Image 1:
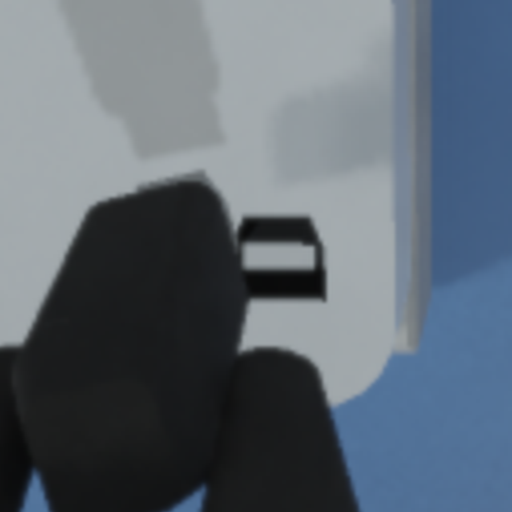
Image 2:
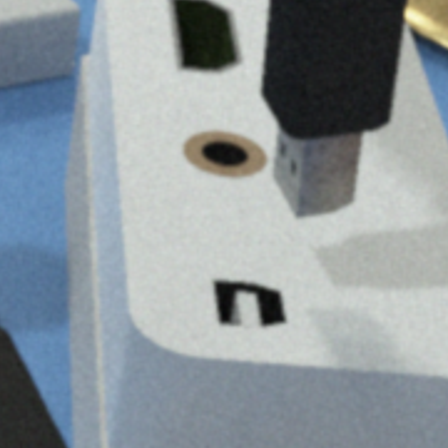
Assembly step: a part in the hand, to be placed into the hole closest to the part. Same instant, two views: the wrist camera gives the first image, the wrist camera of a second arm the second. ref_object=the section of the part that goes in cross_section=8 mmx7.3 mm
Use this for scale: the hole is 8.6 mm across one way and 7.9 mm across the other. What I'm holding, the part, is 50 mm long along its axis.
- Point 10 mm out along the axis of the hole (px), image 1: [262, 284]
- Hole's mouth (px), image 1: [277, 258]
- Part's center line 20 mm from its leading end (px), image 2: [331, 48]
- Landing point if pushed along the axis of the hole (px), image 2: [296, 275]
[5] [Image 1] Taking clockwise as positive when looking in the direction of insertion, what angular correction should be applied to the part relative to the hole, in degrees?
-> 13°
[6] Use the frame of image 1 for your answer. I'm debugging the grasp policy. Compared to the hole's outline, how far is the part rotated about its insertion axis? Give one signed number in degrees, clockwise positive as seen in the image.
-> -13°
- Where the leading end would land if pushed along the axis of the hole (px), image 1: [205, 190]
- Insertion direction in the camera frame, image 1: [-0.01, -0.20, 0.98]
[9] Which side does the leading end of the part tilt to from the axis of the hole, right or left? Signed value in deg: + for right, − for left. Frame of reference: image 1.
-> -4
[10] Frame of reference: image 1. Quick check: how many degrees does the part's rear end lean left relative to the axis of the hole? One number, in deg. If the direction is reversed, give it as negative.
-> -4
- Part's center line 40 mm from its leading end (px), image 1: [122, 398]
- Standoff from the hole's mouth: 11.6 mm
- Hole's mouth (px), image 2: [249, 304]
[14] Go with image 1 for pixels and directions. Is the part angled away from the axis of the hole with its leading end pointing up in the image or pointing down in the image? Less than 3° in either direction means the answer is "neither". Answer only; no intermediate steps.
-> Up
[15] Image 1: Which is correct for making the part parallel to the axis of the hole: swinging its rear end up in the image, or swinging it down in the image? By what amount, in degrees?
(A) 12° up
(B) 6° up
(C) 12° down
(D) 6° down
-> B
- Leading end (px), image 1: [182, 216]
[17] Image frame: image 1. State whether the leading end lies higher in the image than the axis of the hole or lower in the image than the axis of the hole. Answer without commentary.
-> Higher
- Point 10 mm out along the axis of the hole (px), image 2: [264, 233]
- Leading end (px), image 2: [314, 194]
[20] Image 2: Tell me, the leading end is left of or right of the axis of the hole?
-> Right
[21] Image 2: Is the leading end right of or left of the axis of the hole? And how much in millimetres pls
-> Right, 4.5 mm
